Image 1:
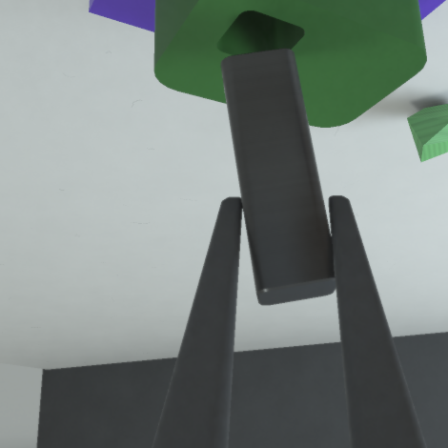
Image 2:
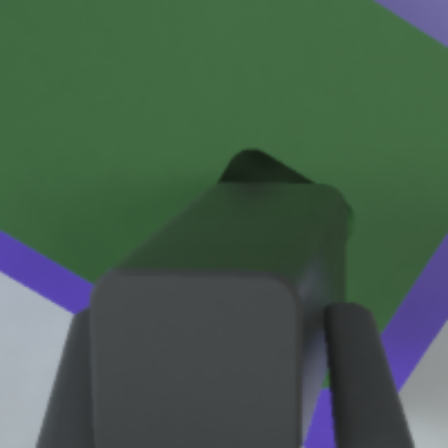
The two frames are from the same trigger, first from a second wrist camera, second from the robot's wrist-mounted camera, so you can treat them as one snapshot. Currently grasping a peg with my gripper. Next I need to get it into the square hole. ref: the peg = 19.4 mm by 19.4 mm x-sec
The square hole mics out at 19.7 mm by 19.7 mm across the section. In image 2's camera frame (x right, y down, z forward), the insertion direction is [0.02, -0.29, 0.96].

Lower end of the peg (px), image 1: [258, 71]
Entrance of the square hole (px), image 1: [260, 39]
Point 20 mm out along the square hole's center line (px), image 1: [263, 103]
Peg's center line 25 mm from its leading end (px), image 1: [273, 156]
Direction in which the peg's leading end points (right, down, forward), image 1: [-0.17, -0.94, 0.29]
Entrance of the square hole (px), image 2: [267, 236]
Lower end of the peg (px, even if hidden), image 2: [273, 255]
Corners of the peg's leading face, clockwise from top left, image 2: [203, 185], [343, 187], [341, 325], [205, 322]
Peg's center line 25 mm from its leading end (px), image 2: [248, 294]
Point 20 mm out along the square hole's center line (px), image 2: [266, 267]
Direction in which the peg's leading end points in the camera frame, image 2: [0.13, -0.26, 0.96]
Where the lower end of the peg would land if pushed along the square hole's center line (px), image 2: [273, 240]
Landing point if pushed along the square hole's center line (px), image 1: [257, 38]
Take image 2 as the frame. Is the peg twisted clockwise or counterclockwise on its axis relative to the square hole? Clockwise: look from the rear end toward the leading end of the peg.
Counterclockwise
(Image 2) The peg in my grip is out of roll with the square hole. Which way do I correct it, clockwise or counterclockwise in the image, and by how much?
Clockwise, by 32°.
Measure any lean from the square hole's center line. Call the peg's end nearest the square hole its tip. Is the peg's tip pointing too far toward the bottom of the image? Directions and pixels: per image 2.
Yes
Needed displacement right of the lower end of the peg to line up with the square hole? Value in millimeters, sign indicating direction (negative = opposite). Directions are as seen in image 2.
-0.8
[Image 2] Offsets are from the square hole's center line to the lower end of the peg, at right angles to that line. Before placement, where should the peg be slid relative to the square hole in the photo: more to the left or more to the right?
It should be slid more to the left.
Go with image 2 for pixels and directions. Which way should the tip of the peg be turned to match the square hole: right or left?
Left
